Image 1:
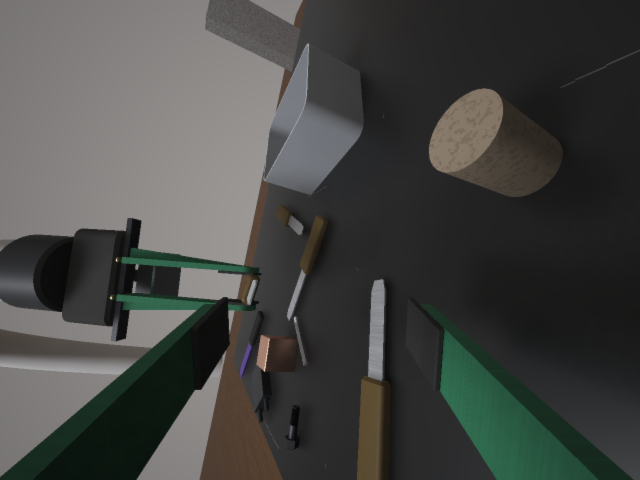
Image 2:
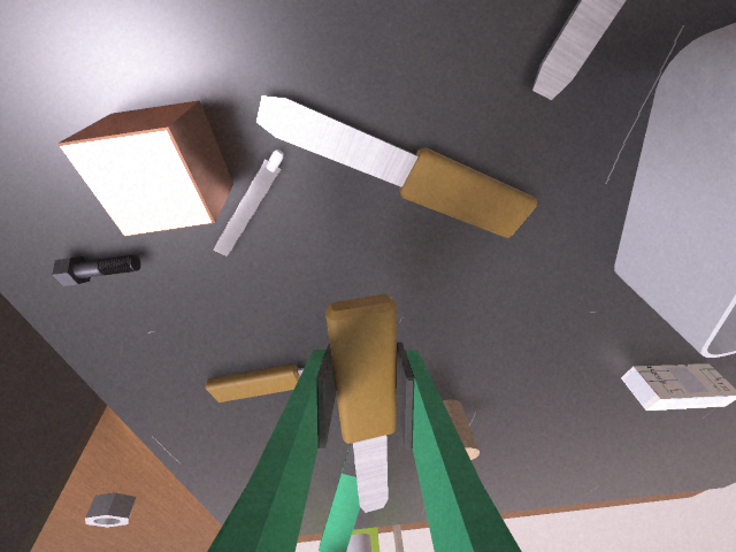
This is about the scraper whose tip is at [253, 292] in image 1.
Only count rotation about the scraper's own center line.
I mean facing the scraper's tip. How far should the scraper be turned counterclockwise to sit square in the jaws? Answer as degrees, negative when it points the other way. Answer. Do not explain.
13
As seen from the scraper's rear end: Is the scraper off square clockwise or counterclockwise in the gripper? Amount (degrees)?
counterclockwise, 13 degrees
